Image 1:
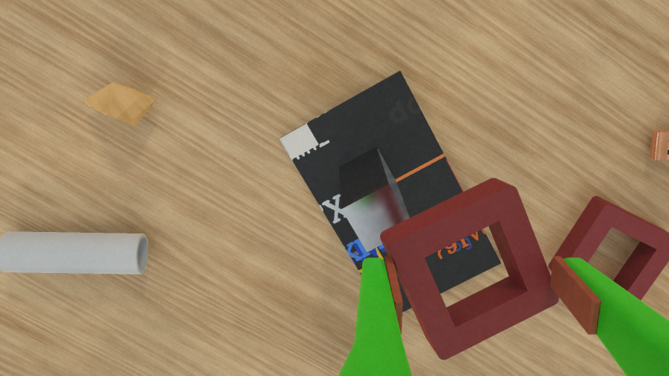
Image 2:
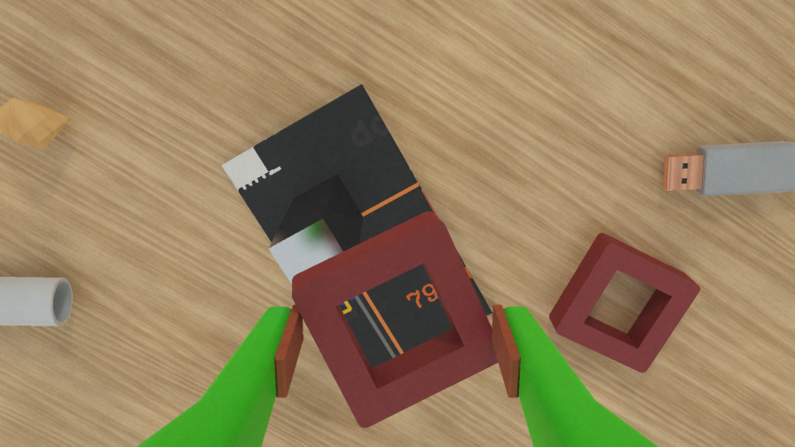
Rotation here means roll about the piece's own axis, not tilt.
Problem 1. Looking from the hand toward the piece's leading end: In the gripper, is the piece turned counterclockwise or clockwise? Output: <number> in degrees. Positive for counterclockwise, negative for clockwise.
24.7

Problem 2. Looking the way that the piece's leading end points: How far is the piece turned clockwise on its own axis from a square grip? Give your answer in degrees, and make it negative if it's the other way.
-24.7

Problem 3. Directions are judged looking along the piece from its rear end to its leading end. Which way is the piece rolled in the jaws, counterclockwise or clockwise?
counterclockwise
